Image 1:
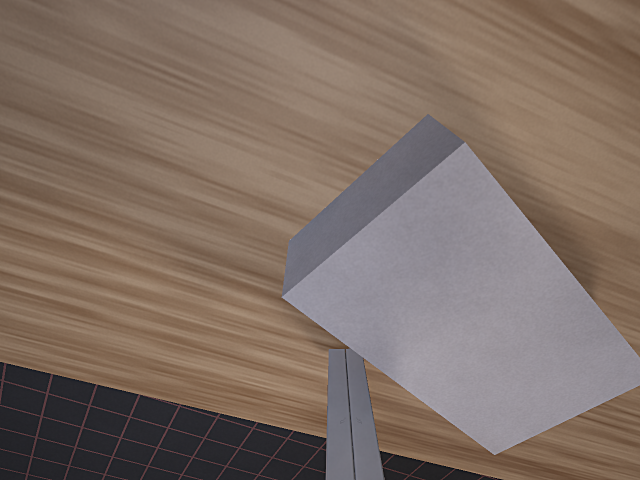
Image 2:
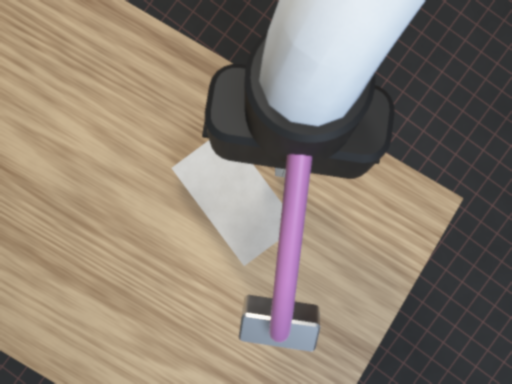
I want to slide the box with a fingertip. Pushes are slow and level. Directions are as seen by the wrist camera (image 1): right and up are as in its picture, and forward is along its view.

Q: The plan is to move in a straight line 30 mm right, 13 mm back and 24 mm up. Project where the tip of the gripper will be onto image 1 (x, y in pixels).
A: (439, 304)

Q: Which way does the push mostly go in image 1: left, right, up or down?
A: right

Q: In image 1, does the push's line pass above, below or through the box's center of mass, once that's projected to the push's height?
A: Through it

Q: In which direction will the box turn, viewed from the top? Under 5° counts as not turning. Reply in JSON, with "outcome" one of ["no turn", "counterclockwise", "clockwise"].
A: {"outcome": "no turn"}
